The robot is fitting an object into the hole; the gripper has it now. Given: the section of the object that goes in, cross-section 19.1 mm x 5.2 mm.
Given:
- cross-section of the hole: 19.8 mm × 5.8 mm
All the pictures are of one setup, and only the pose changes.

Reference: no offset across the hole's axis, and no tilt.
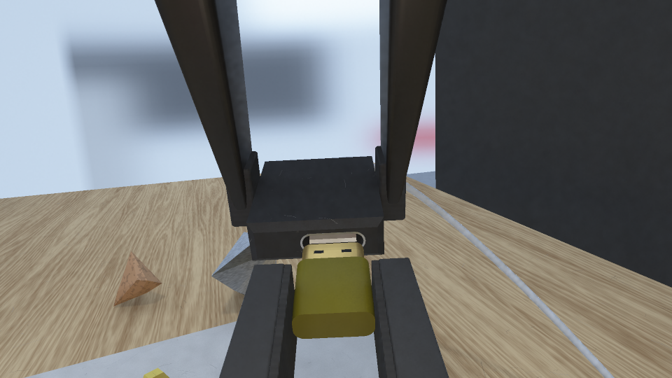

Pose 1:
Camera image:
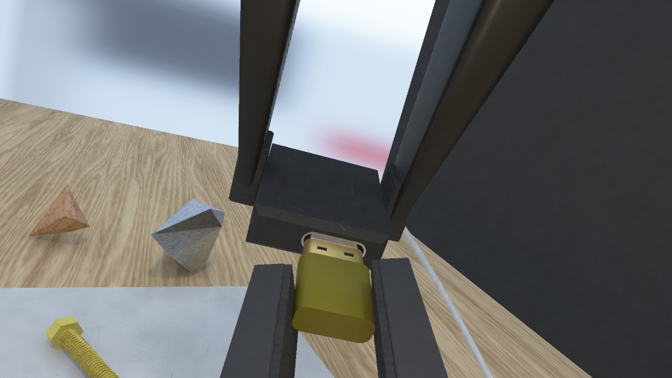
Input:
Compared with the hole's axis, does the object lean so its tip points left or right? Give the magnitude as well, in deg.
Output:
0°
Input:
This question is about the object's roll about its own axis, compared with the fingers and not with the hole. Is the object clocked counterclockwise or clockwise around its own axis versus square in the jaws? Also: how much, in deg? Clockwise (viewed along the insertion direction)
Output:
clockwise, 19°
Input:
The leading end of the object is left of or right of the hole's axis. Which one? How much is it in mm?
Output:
0 mm
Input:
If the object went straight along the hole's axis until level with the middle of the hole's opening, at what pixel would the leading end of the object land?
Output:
x=333, y=246
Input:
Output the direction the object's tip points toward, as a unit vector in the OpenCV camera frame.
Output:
[-0.01, -0.46, 0.89]

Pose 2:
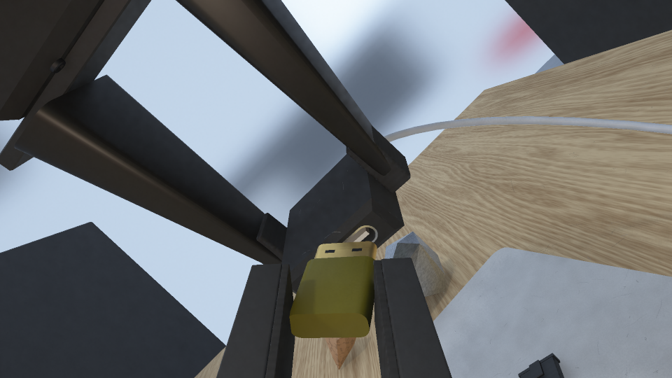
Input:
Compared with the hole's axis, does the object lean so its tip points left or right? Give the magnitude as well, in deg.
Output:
right, 10°
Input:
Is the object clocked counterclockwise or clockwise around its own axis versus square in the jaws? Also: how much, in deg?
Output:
counterclockwise, 8°
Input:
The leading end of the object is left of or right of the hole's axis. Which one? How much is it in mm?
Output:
left, 1 mm
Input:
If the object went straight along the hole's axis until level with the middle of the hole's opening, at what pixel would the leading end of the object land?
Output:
x=346, y=245
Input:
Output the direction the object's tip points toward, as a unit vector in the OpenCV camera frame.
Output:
[0.17, -0.48, 0.86]

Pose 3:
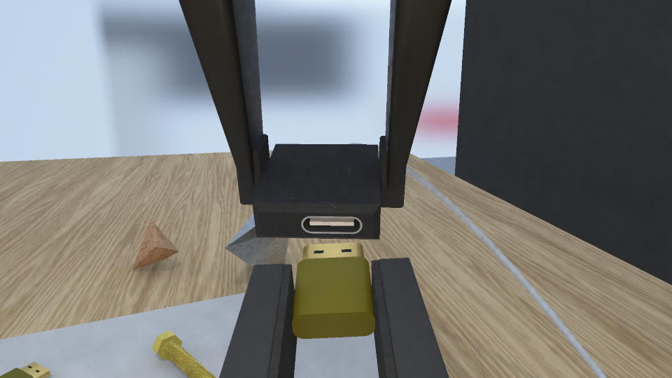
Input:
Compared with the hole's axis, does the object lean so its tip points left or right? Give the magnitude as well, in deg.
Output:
left, 4°
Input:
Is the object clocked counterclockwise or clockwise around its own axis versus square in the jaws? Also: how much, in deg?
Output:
0°
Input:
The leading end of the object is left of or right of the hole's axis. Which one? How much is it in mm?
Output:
right, 1 mm
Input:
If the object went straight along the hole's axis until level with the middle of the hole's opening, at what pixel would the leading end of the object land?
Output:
x=335, y=222
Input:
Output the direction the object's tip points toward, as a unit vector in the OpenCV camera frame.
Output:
[-0.01, -0.46, 0.89]
